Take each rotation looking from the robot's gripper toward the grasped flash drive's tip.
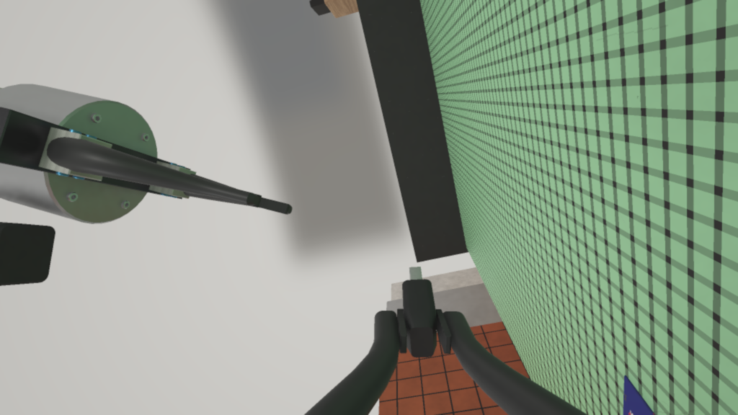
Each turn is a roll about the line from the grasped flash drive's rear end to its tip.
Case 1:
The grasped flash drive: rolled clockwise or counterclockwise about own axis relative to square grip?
counterclockwise
